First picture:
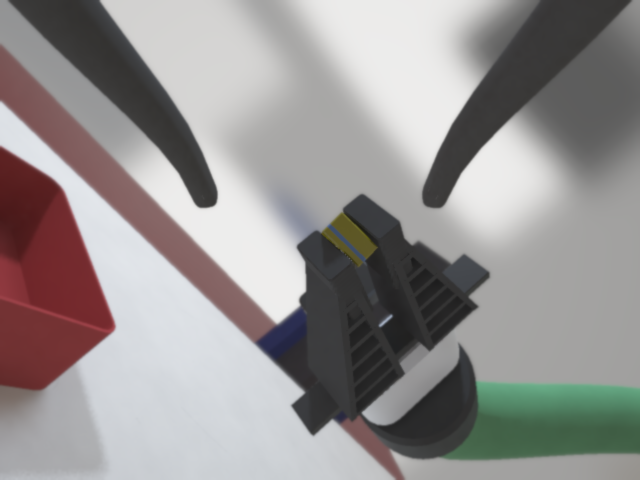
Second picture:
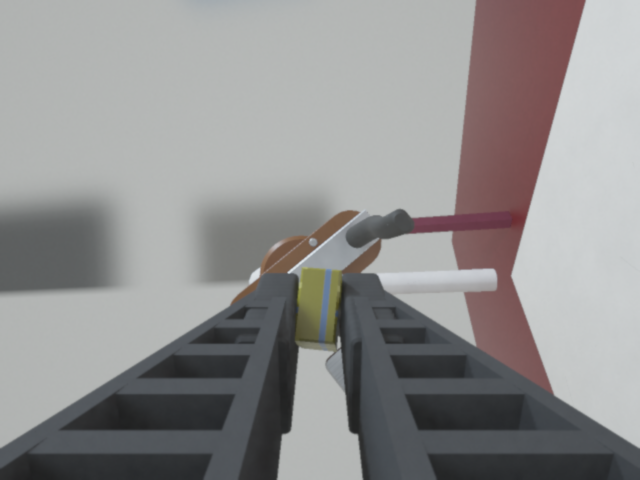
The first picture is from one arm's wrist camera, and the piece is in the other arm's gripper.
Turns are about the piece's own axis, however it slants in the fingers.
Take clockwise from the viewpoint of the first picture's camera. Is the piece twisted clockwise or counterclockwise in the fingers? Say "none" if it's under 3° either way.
Counterclockwise
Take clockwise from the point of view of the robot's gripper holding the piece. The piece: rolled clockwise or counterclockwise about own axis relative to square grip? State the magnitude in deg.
Clockwise, 6°
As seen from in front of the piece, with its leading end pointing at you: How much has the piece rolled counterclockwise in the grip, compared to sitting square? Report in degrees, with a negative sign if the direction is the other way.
6
